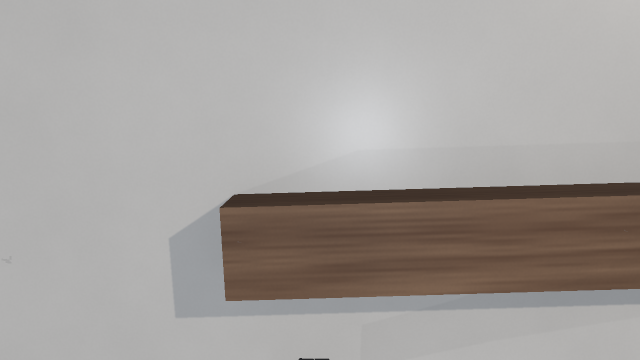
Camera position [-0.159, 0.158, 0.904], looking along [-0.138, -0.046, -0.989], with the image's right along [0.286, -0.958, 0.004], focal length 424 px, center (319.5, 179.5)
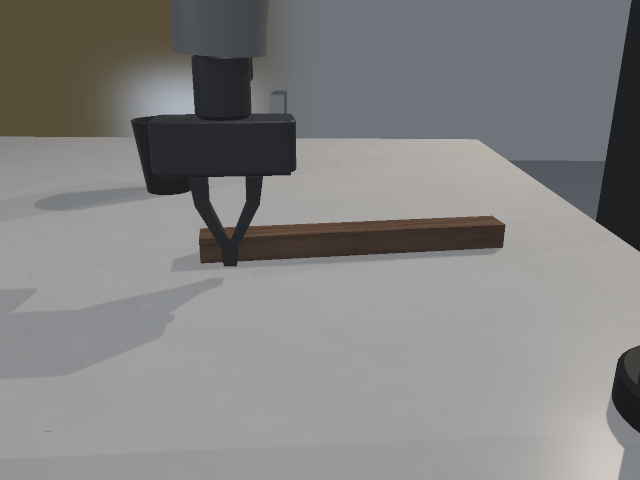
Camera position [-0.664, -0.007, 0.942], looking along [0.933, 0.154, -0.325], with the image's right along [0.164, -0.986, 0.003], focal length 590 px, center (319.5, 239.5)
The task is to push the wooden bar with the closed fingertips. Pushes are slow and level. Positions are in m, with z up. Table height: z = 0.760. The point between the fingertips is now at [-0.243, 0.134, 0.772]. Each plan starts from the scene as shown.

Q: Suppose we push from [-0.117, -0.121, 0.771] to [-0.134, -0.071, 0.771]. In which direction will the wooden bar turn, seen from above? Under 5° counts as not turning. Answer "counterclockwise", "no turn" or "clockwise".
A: no turn

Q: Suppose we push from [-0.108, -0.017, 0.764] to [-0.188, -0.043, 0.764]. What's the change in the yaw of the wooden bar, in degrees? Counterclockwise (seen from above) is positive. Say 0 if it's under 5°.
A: -27

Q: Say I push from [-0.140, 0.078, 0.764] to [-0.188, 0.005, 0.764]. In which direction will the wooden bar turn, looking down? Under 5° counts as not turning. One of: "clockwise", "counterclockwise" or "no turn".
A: no turn
